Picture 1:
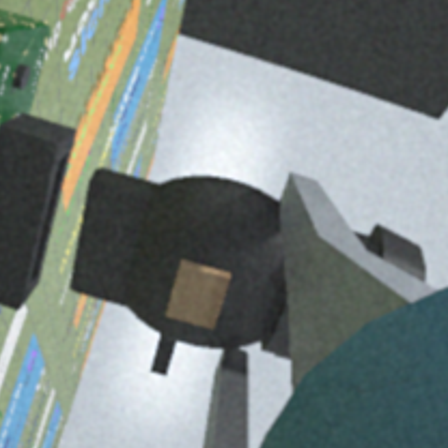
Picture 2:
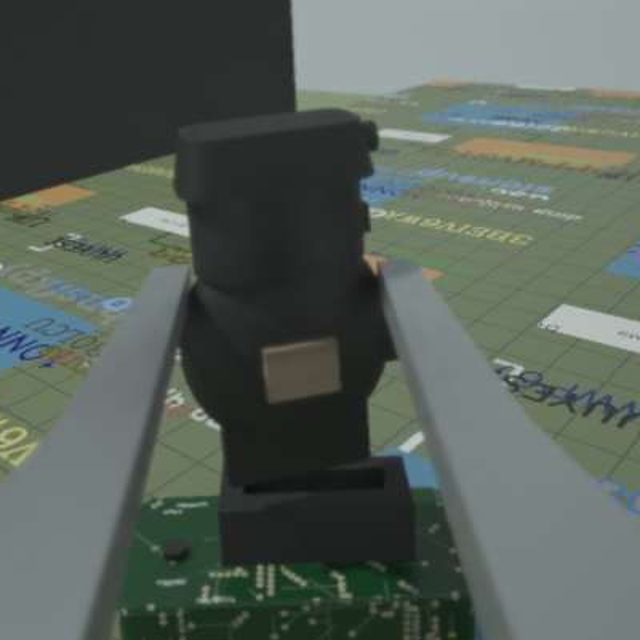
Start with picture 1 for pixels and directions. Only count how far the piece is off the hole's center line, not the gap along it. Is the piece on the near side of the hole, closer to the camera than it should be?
Yes

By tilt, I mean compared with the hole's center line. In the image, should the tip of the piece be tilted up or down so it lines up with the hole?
up

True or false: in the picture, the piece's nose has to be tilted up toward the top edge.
True

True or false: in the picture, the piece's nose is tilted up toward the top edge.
False
